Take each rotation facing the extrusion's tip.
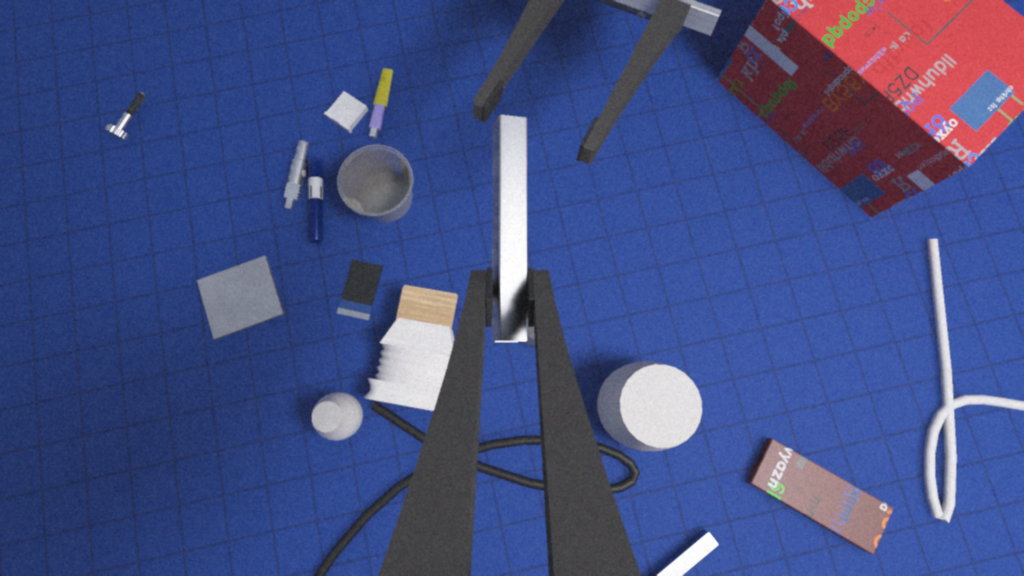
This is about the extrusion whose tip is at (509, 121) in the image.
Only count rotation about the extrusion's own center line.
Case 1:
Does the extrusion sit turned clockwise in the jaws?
no

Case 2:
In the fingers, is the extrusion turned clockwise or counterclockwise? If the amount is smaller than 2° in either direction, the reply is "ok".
counterclockwise

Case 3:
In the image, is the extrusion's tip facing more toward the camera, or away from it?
away
